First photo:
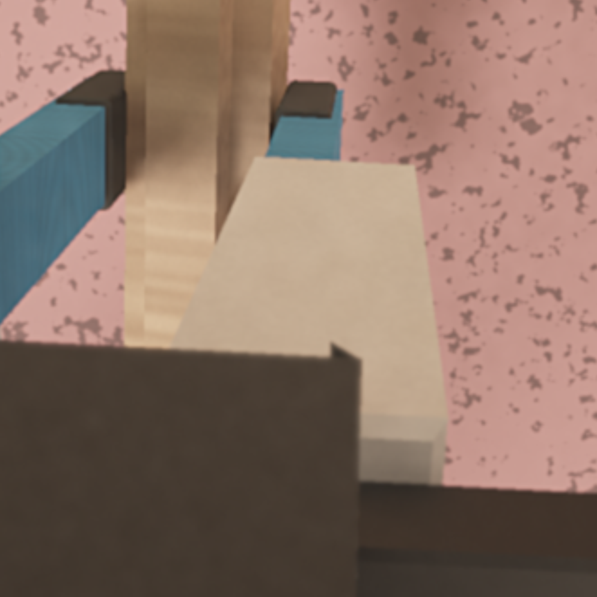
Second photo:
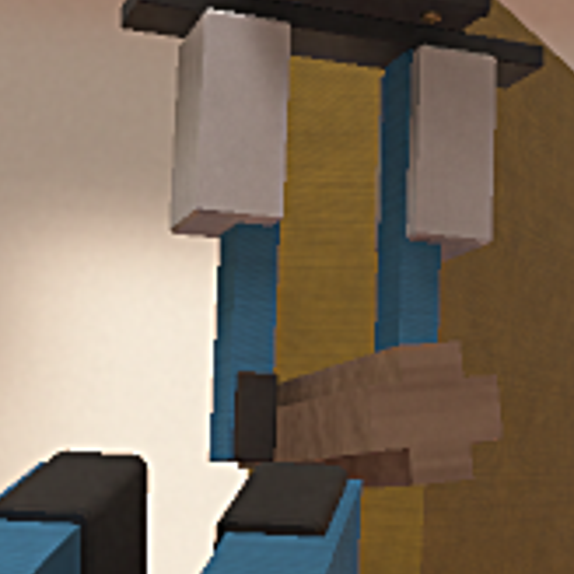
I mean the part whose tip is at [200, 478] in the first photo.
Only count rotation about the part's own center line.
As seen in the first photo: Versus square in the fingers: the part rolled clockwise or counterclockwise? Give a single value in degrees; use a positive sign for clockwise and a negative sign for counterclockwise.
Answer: +8

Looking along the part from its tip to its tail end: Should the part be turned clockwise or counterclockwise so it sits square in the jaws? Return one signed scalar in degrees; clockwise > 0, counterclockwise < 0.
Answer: +8
